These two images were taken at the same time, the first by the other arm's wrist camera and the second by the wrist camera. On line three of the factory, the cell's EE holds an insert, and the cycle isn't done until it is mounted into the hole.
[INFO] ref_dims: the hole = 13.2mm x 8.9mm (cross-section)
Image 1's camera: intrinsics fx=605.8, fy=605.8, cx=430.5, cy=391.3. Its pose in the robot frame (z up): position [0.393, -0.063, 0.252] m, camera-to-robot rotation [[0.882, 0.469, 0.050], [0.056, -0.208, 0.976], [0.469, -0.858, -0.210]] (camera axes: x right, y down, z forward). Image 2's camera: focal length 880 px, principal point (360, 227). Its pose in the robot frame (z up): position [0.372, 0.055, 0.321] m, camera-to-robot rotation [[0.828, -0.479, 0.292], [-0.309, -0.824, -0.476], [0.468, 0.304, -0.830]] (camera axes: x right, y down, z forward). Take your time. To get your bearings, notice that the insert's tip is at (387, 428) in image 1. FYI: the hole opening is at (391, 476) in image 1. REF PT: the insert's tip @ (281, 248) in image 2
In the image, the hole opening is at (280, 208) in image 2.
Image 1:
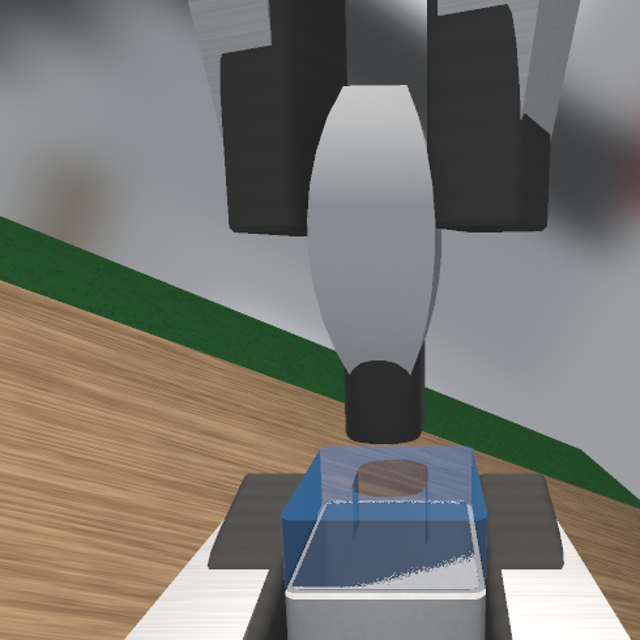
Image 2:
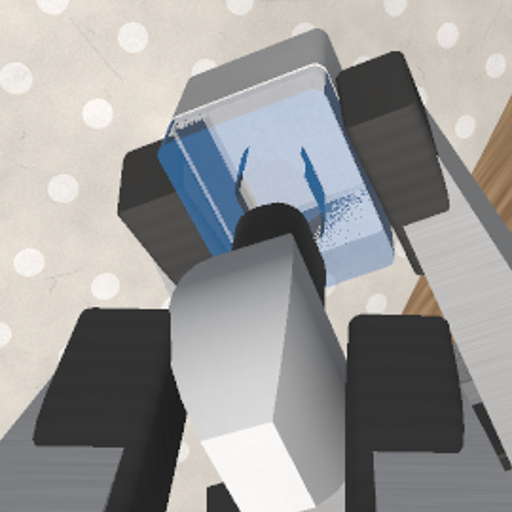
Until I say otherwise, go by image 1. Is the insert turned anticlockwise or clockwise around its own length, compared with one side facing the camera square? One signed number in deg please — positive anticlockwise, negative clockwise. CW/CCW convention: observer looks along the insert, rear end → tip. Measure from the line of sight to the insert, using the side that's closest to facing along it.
-7.1

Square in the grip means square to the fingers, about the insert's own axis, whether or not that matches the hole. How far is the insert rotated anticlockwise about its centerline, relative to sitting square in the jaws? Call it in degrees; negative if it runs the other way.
21.1

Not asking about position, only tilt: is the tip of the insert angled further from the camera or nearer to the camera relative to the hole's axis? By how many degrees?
0.5 degrees further

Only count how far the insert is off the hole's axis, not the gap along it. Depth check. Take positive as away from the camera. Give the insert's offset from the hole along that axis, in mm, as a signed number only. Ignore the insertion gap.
-2

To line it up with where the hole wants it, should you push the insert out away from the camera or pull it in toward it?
Push out
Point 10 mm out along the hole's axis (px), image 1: (390, 397)
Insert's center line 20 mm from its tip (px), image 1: (384, 255)
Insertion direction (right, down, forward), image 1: [0.00, 0.98, 0.21]
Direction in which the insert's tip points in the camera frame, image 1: [0.00, 0.98, 0.22]
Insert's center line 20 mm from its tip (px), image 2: (271, 354)
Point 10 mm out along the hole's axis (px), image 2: (275, 249)
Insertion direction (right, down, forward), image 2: [-0.02, -0.49, 0.87]
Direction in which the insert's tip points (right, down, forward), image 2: [-0.03, -0.50, 0.87]
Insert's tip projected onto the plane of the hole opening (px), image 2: (284, 221)
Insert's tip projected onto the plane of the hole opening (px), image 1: (387, 482)

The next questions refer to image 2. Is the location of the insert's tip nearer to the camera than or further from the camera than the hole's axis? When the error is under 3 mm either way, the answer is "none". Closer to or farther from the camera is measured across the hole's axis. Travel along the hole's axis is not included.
none

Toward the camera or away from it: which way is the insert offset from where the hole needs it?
Away

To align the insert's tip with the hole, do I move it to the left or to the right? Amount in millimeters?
1 mm left
